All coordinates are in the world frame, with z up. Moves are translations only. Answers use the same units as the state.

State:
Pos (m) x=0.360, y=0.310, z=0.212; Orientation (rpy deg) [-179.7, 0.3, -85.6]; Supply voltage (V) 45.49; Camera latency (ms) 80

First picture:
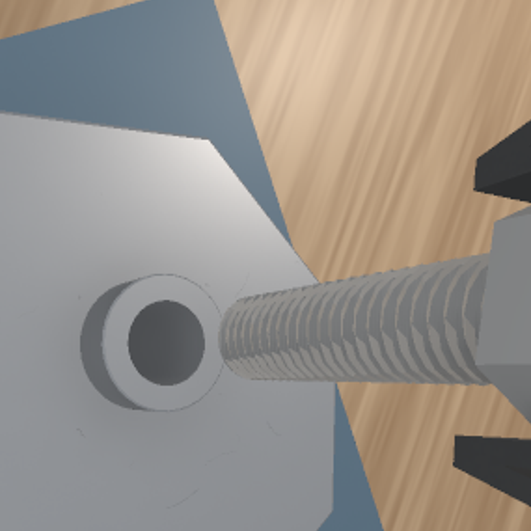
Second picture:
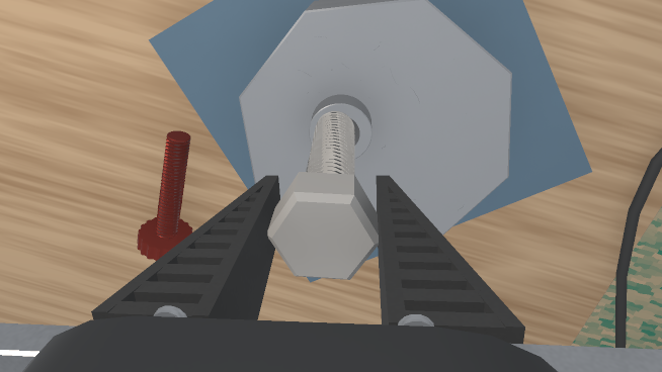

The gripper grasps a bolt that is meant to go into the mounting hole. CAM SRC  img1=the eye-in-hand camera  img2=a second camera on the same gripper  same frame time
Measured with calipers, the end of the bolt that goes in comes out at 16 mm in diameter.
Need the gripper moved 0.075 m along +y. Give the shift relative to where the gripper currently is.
x=0.000, y=0.075, z=0.000
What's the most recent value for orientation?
[-179.7, 0.3, -85.6]
